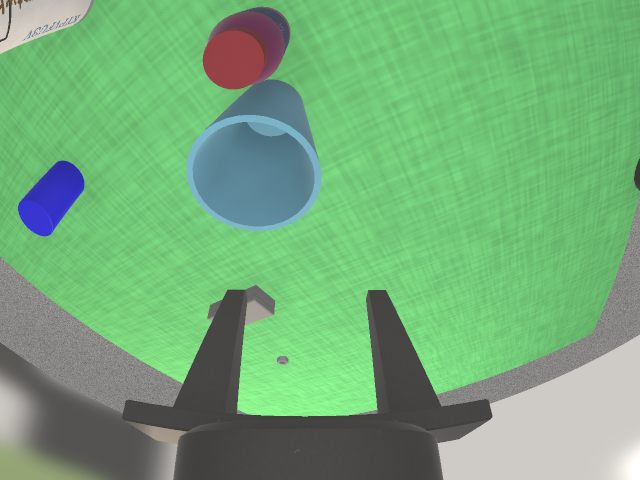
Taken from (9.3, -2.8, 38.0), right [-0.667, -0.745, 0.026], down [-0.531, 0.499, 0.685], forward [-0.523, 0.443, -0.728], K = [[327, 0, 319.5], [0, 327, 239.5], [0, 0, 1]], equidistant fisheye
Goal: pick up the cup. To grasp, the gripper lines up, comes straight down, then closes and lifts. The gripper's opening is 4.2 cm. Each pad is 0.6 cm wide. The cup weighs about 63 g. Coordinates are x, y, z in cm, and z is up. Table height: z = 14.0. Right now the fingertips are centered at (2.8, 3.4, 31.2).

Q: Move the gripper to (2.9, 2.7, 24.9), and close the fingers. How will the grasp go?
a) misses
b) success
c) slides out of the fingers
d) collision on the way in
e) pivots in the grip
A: a

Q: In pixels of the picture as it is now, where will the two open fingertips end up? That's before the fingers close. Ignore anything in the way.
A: (273, 180) and (361, 181)

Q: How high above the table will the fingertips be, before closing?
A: 10.9 cm

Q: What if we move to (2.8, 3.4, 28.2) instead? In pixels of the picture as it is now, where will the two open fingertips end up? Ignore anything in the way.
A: (255, 236) and (358, 236)

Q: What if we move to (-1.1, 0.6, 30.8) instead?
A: (375, 300) and (473, 296)

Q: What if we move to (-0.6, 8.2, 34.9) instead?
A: (234, 436) and (330, 439)

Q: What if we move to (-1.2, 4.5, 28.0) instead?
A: (303, 288) and (387, 287)

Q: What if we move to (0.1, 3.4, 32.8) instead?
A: (300, 363) and (412, 359)

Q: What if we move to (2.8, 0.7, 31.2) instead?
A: (303, 256) and (436, 255)

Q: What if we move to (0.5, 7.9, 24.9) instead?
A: (243, 257) and (315, 258)

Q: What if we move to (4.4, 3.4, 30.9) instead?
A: (210, 266) and (337, 267)
